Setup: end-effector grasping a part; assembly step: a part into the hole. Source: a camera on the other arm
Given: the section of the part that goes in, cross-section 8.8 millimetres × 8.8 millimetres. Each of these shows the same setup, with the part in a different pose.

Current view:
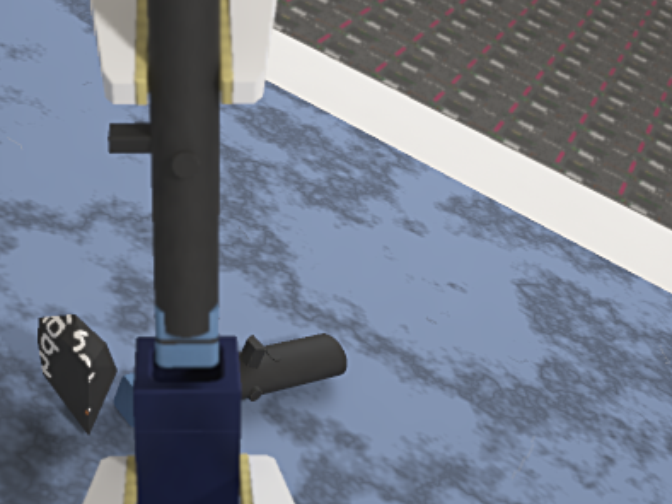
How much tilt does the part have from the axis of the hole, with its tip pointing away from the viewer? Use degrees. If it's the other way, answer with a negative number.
0

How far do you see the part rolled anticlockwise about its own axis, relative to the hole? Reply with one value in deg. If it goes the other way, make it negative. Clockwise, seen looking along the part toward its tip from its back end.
0

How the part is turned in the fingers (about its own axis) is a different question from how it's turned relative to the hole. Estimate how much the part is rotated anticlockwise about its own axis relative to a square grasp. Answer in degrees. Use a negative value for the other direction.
0

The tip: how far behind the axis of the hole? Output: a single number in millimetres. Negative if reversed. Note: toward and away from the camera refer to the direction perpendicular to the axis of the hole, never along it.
-2

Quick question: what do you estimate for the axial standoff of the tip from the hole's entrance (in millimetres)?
3

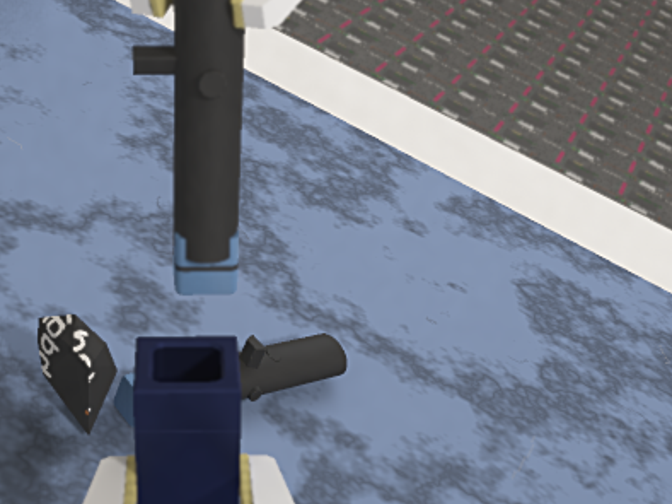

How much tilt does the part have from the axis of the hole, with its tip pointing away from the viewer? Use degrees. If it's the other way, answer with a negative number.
0

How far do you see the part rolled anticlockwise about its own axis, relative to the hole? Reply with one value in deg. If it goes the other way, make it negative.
3

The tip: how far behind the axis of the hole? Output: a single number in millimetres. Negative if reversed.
3

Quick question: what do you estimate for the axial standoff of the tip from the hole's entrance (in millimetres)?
12

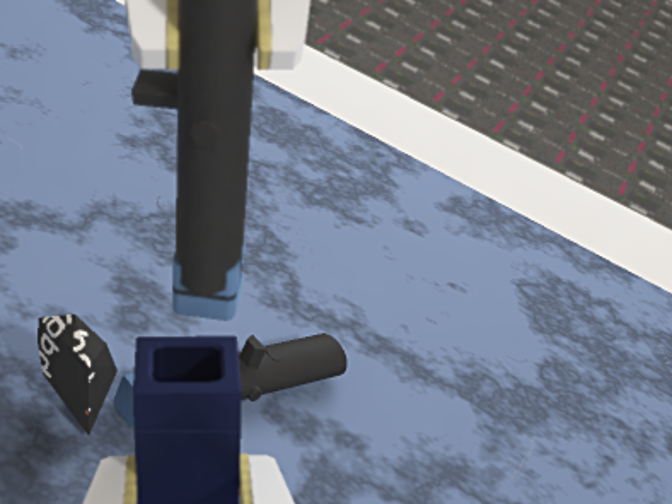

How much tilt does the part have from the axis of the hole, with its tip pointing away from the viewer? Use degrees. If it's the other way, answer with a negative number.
12

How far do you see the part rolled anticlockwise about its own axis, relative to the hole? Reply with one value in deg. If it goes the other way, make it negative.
-11

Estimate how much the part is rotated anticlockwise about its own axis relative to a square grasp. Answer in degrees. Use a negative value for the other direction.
-11

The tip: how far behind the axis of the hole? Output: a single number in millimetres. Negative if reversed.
-1

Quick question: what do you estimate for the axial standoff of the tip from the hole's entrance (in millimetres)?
11

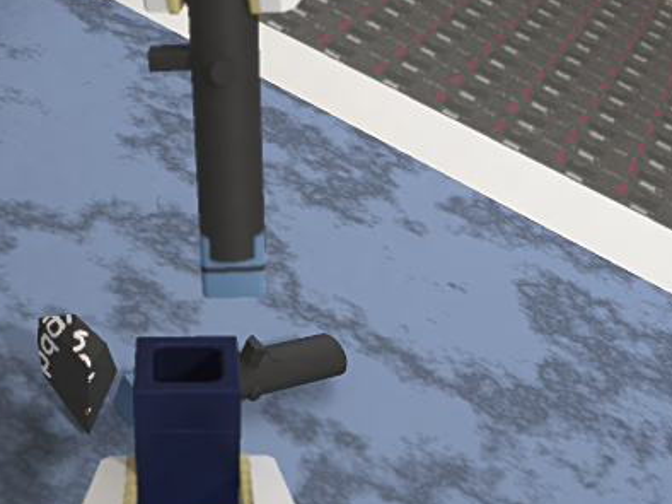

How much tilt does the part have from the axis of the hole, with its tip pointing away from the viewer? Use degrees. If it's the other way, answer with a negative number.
-7

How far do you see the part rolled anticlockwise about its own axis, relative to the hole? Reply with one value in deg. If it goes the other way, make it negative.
-3

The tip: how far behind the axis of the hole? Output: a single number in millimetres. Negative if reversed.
0

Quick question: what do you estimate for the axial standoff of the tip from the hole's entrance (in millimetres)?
12

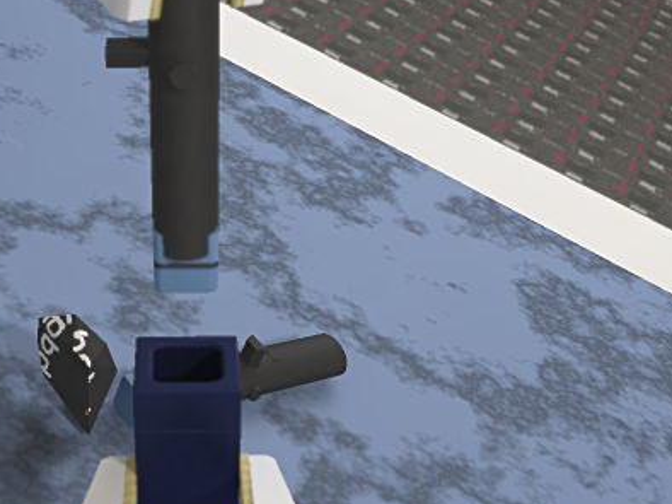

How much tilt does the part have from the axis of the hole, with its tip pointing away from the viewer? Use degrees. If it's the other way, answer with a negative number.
0

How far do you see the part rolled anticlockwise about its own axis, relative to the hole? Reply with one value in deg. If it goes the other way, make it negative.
0

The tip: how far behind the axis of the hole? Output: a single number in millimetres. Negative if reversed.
0

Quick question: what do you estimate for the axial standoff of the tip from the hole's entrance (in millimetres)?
14
